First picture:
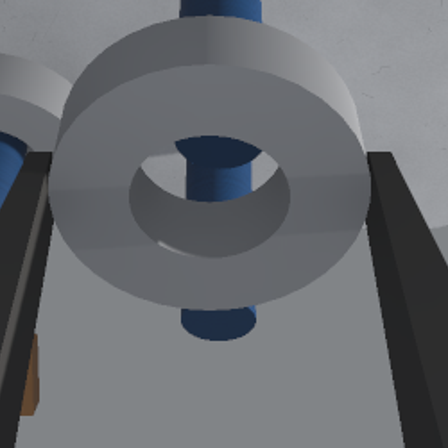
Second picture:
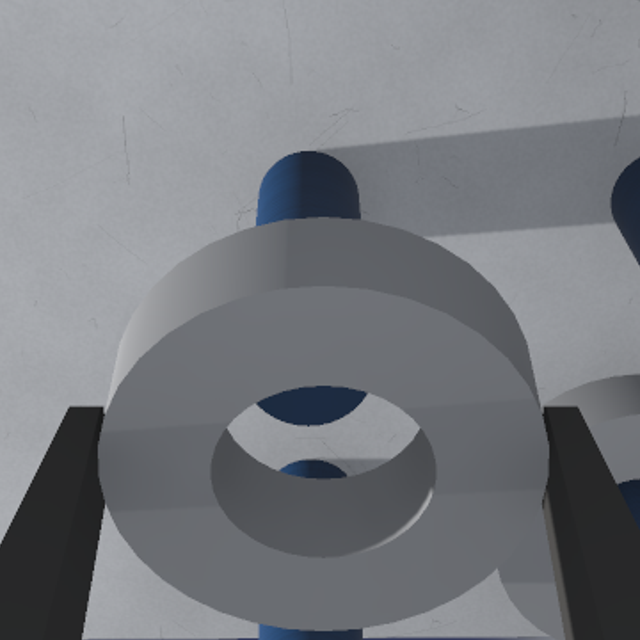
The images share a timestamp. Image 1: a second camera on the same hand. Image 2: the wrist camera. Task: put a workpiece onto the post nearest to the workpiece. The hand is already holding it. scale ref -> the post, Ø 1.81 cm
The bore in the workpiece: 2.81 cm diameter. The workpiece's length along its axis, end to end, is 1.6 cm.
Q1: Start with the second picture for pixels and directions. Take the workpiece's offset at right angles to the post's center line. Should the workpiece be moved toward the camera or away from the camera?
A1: toward the camera
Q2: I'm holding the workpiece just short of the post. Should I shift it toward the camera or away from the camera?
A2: I should shift it toward the camera.
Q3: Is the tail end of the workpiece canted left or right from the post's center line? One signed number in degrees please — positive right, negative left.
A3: -1
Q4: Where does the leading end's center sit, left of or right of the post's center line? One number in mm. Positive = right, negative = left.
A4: 2
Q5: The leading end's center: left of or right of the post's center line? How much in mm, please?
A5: Right, 2 mm
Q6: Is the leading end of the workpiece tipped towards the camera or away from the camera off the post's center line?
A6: Towards
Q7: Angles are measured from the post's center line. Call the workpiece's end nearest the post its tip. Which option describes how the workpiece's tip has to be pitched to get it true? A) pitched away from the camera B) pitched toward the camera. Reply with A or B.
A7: A
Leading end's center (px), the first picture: [209, 145]
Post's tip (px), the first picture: [220, 137]
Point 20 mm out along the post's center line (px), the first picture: [220, 218]
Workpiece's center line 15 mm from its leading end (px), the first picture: [209, 197]
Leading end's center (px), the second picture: [323, 399]
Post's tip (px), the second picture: [308, 368]
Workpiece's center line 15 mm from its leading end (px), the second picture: [323, 472]
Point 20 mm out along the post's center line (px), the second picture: [307, 442]
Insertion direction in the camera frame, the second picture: [-0.01, -0.48, 0.88]
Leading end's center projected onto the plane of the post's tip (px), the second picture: [323, 383]
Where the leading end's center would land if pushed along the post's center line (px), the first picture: [209, 128]
